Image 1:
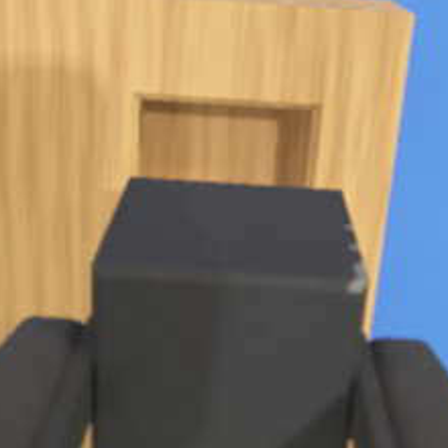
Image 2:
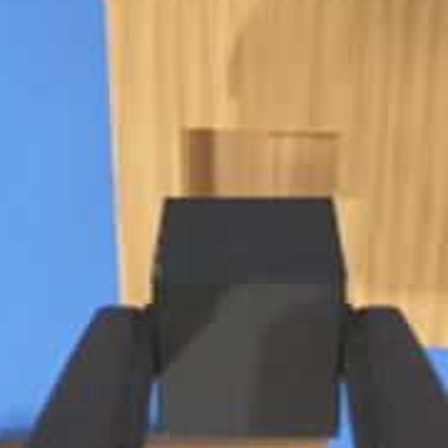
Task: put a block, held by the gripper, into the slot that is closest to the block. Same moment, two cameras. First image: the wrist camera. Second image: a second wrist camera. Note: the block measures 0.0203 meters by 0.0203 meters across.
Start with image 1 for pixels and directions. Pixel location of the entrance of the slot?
(221, 189)

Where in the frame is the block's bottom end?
(230, 277)

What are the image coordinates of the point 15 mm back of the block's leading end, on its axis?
(225, 350)

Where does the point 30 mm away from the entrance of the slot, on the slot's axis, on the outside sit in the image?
(226, 291)

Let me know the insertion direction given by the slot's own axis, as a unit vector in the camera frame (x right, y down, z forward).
[-0.04, -0.35, 0.93]

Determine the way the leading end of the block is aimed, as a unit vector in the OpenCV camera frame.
[0.01, -0.35, 0.94]

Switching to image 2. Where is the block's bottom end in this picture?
(248, 270)

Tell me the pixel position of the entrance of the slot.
(261, 202)

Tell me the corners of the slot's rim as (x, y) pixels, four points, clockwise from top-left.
(186, 130), (338, 134), (331, 271), (189, 266)

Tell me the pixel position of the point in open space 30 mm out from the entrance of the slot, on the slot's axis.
(251, 299)

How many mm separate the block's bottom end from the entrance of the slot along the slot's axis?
24.5 mm

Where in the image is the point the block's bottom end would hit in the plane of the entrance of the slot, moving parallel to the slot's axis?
(257, 195)

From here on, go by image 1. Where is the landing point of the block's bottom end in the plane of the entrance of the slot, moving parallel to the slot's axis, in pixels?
(225, 197)

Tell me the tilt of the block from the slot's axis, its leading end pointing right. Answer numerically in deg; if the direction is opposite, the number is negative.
3

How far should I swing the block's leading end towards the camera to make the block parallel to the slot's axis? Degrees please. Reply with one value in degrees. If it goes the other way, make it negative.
0

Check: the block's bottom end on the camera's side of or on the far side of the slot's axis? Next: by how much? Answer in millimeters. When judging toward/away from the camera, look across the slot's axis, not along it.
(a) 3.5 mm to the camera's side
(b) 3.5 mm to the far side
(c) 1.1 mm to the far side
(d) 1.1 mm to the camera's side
c

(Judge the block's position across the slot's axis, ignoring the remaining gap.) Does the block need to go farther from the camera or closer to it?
Closer to the camera, by 1.1 mm.

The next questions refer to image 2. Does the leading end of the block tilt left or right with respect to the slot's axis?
Left

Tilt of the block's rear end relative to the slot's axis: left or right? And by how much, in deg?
3° right
